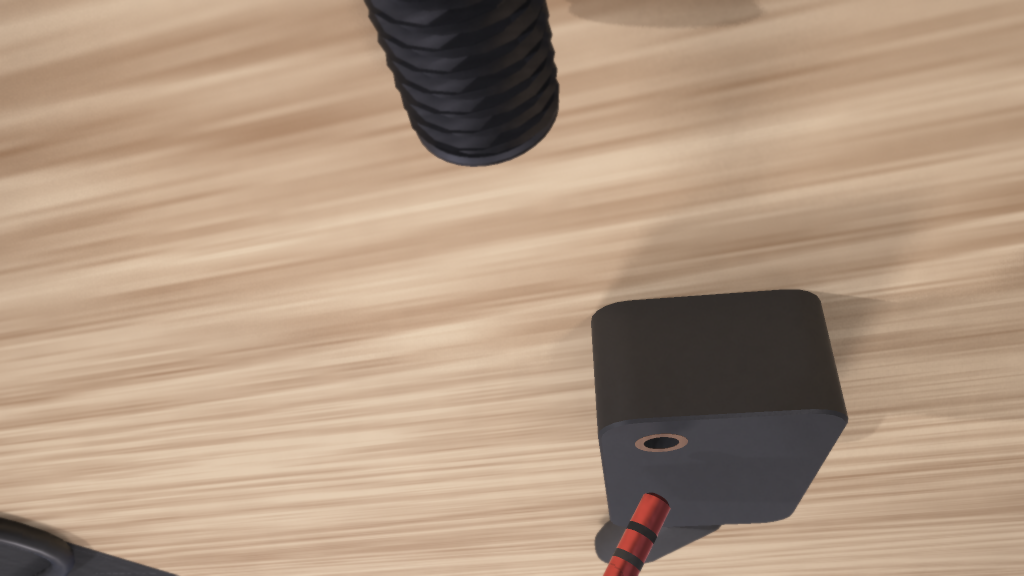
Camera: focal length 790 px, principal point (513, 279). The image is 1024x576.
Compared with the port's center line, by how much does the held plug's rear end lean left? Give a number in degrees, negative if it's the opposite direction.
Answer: 30

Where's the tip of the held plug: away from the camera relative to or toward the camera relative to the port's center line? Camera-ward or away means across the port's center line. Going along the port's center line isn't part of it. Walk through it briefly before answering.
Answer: Leading end at (658, 498), port at (661, 442)
Gap along the axis ≈ 5.9 mm
Pushed straight in, it lands at (653, 450)
Its miss has a component of 7.1 px away from the camera
Scale that way ≈ 2.75 px/mm
Offset = 7.1 / 2.75 = 2.6 mm
=> away

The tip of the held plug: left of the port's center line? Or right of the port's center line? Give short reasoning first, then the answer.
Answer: Leading end at (658, 498), port at (661, 442)
Gap along the axis ≈ 5.9 mm
Pushed straight in, it lands at (653, 450)
Its miss has a component of 8.2 px left
Scale that way ≈ 8.34 px/mm
Offset = 8.2 / 8.34 = 1.0 mm
=> left

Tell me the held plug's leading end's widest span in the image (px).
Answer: 21

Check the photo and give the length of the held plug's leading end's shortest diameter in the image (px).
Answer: 6

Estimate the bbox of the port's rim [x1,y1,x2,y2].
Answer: [643, 436, 679, 448]

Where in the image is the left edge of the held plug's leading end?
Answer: (649, 493)

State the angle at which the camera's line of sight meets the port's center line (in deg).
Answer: 71

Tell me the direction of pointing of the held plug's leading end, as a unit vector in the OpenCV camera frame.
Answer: [0.50, -0.76, 0.41]
